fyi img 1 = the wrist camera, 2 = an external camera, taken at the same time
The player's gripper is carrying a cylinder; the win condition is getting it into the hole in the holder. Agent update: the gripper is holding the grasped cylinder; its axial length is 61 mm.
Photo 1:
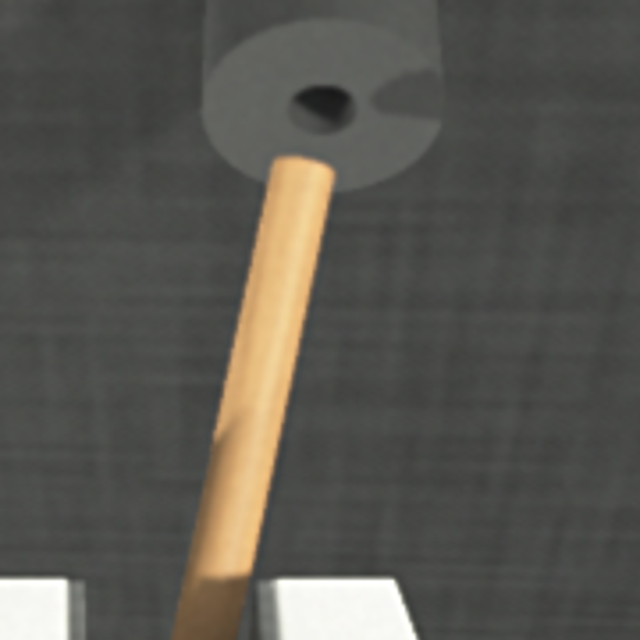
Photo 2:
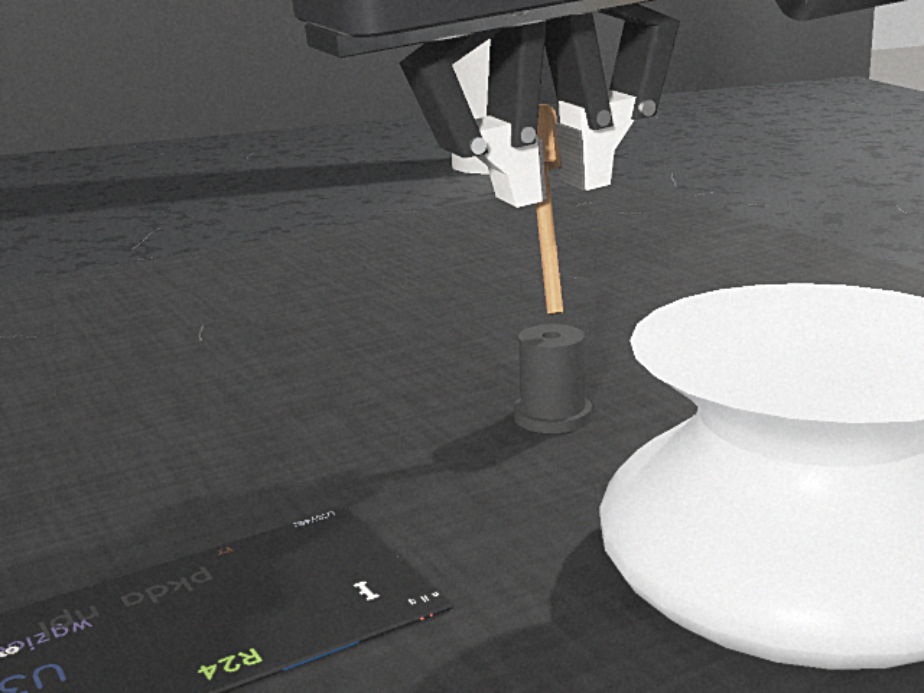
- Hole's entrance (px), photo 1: (322, 110)
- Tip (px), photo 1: (303, 168)
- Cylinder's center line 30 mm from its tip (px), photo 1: (221, 557)
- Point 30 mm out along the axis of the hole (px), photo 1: (328, 421)
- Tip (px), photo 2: (555, 313)
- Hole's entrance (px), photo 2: (551, 335)
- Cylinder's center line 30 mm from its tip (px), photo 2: (544, 211)
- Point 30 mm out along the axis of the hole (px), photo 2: (549, 233)
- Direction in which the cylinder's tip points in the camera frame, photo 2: [0.09, 0.98, -0.15]
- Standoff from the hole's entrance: 6 mm
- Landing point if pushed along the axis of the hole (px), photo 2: (555, 334)
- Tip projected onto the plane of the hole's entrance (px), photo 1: (303, 110)
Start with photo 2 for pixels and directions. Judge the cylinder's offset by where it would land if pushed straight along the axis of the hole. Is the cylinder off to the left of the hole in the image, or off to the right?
It's off to the right.
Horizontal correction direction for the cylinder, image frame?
left
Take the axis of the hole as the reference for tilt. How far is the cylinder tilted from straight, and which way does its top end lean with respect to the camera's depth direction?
29 degrees, top end away from the camera
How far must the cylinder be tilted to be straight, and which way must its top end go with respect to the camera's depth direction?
29 degrees, top end toward the camera
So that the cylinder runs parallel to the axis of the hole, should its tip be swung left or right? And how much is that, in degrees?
Left, 5 deg
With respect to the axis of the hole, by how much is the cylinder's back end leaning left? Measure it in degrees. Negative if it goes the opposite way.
+5
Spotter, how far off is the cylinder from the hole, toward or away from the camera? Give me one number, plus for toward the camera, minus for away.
-1 mm
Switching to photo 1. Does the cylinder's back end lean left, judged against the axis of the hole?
Yes
